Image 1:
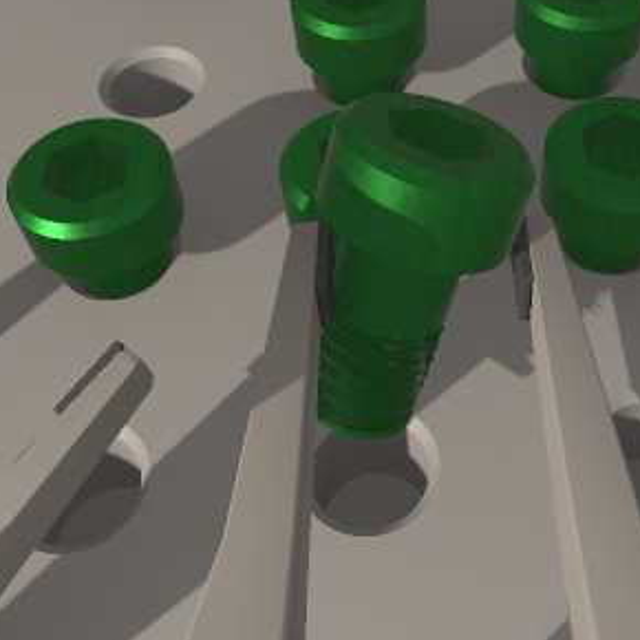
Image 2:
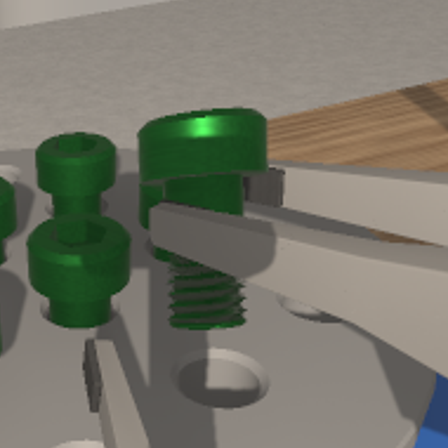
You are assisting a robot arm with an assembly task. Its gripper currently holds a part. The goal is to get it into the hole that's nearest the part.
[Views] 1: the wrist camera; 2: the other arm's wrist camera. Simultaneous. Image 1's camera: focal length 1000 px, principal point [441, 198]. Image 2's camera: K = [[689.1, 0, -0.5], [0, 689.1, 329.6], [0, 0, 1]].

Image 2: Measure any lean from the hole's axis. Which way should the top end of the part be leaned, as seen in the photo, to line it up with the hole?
Right

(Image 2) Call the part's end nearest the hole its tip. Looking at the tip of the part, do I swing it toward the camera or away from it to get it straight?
Away

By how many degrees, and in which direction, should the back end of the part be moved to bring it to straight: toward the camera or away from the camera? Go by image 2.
26°, toward the camera
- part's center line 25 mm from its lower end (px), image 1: [394, 281]
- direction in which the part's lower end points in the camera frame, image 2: [0.07, 0.99, 0.13]
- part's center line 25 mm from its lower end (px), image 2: [203, 227]
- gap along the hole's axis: 15.5 mm
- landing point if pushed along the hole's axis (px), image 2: [202, 371]
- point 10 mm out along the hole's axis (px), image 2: [223, 346]
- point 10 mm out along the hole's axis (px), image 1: [365, 441]
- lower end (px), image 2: [207, 324]
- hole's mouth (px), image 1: [369, 466]
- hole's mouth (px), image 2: [219, 376]

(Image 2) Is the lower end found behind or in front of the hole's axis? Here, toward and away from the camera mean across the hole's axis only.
behind
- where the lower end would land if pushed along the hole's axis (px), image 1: [361, 443]
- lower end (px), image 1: [356, 401]

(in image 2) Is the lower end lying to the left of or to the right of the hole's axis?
left

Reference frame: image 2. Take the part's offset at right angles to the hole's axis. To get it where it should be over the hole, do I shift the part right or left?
right

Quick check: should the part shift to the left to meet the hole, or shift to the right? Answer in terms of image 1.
It should shift to the right.
